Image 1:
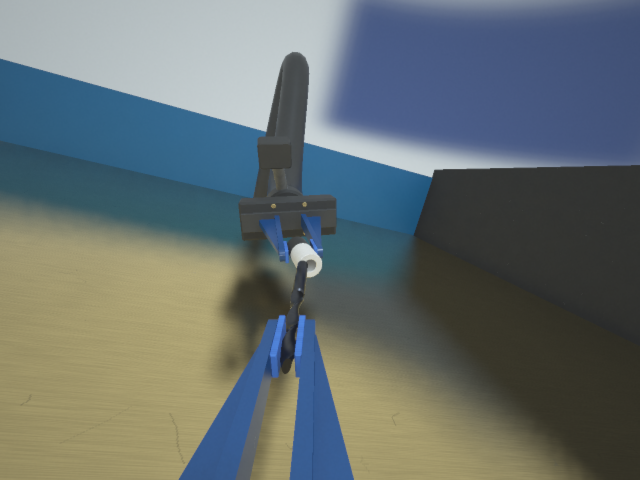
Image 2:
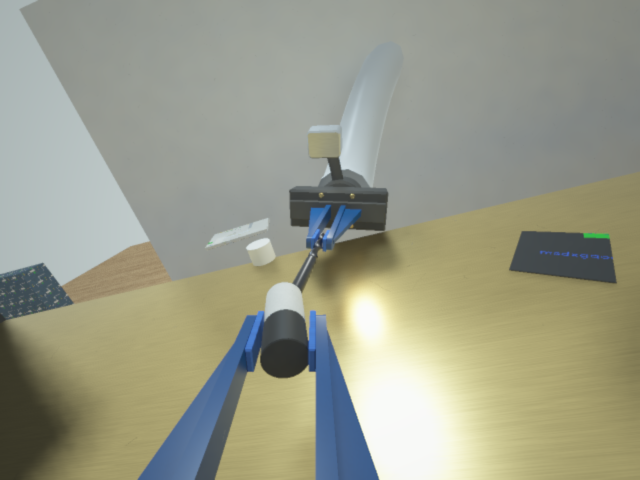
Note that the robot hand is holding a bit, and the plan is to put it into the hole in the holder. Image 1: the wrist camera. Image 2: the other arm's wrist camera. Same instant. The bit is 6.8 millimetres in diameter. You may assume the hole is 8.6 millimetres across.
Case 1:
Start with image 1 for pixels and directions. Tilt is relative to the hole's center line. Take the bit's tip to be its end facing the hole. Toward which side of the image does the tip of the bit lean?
Right

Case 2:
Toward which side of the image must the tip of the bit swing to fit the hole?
Left

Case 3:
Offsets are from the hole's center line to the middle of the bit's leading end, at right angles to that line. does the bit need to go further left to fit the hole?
no

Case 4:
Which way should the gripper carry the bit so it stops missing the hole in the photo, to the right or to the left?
It should carry it to the right.

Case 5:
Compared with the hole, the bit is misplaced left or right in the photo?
Left

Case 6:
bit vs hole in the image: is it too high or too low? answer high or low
high

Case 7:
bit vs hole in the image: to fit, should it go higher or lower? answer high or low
low
